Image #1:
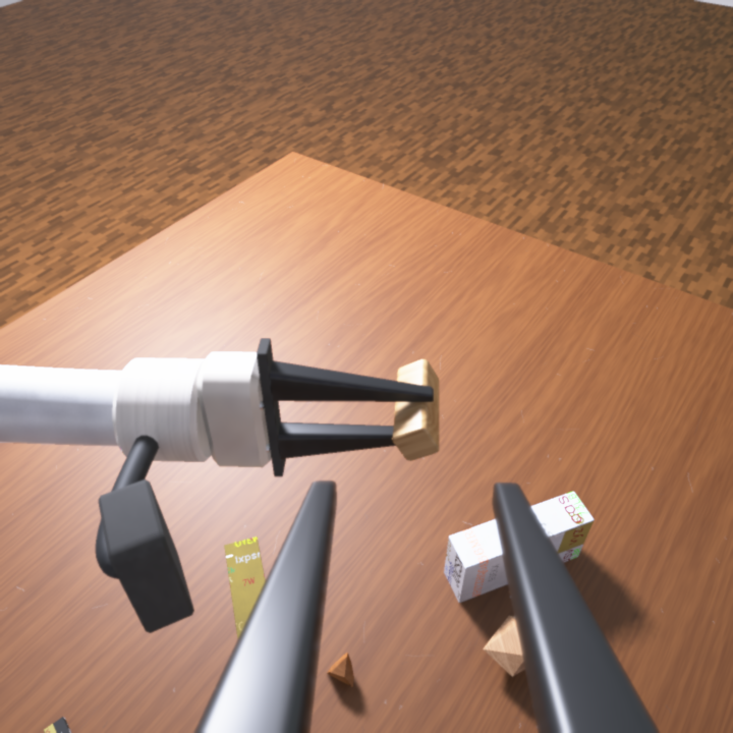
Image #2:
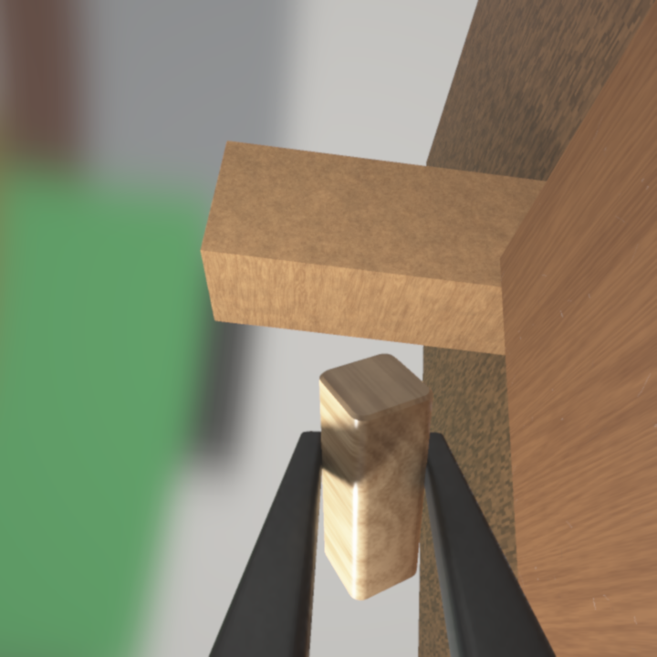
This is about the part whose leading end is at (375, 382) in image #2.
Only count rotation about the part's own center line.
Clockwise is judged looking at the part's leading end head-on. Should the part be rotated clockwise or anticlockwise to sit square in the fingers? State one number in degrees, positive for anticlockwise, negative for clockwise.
-29
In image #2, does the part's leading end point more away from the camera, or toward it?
Toward
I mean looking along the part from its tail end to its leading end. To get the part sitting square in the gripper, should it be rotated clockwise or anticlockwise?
Anticlockwise
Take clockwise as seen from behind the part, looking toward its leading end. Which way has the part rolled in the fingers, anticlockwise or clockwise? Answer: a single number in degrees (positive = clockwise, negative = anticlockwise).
29
